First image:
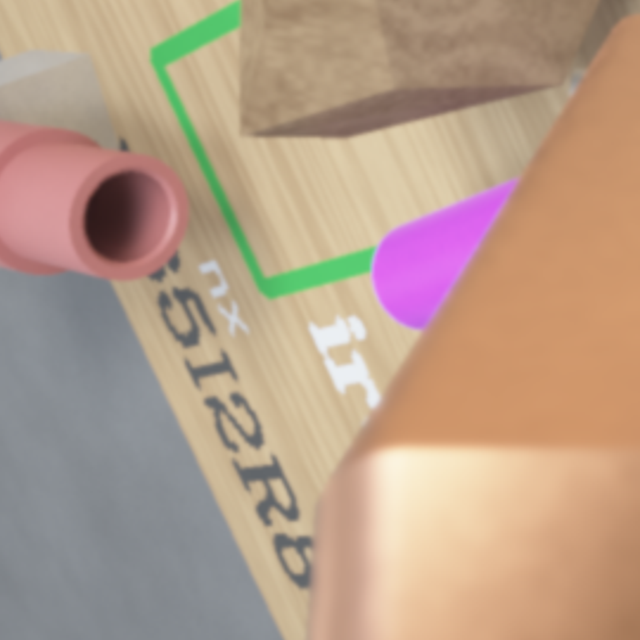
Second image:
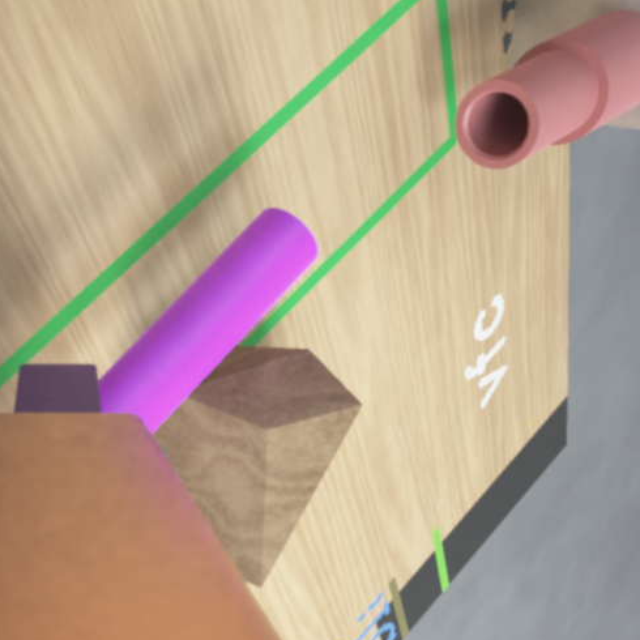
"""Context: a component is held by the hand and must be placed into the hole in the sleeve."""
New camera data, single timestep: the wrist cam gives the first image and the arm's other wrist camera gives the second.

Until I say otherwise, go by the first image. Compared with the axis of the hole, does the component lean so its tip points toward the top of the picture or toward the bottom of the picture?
down
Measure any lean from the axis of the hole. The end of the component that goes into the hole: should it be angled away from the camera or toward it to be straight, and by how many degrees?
Toward the camera, 11°
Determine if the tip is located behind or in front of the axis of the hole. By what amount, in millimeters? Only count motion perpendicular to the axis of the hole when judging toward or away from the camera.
0.0 mm
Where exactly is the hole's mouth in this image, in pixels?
[130, 217]
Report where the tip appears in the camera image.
[421, 275]
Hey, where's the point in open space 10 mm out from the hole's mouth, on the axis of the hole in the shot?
[170, 225]
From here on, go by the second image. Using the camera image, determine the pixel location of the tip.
[288, 236]
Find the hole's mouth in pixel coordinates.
[495, 125]
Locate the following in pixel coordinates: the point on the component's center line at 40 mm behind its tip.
[133, 397]
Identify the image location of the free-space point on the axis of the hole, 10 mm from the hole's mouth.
[466, 141]
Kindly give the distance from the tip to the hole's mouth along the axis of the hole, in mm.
62.2 mm
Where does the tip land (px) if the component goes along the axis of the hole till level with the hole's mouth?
[495, 125]
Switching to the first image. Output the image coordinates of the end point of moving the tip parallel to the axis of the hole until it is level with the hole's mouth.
[130, 217]
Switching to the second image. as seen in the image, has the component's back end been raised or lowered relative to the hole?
it's been lowered.
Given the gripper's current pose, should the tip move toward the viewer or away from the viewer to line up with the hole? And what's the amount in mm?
away, 0.1 mm
